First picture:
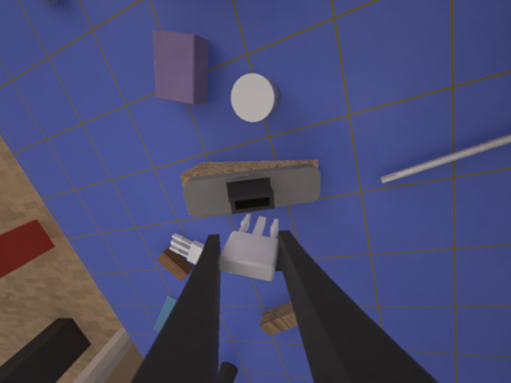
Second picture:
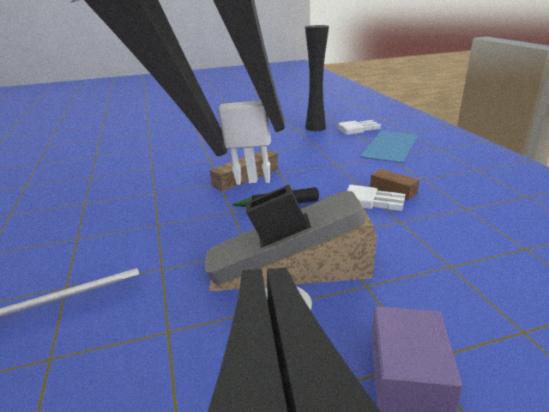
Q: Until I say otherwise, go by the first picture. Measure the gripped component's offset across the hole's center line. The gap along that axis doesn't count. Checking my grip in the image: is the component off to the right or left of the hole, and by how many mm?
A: Right, 3.0 mm

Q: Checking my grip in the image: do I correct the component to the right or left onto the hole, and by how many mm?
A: Left, 3.0 mm

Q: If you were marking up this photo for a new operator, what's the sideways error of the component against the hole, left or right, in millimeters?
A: Right, 3.0 mm

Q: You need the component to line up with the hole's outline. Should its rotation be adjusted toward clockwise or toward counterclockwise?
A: It should be adjusted toward counterclockwise.

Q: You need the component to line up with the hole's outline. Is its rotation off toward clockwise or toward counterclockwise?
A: It's off toward clockwise.

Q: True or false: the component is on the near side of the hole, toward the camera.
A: False

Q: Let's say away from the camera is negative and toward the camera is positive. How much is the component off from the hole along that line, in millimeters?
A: -8.4 mm

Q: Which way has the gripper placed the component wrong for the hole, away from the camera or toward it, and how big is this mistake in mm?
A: Away from the camera, 8.4 mm.

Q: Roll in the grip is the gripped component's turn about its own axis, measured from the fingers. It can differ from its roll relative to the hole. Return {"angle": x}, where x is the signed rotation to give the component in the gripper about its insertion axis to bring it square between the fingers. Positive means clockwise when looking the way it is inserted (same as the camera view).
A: {"angle": -5.2}

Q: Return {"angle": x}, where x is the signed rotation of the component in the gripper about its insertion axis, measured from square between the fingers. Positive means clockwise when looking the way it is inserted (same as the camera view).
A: {"angle": 5.2}

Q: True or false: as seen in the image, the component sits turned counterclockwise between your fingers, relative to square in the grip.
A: False

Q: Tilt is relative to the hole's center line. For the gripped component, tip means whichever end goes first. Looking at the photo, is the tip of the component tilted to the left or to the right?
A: To the right.

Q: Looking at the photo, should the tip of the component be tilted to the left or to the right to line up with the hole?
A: To the left.

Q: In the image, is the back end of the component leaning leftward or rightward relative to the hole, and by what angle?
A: Leftward, 17.0°
